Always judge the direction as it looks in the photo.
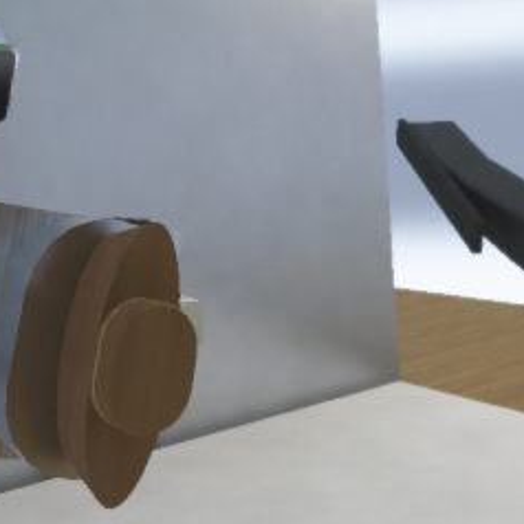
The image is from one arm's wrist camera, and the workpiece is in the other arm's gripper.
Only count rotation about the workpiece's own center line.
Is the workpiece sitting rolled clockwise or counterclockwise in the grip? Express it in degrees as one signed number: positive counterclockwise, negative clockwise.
-13.5
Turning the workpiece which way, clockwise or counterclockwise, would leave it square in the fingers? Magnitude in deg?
Counterclockwise, 13.5 deg
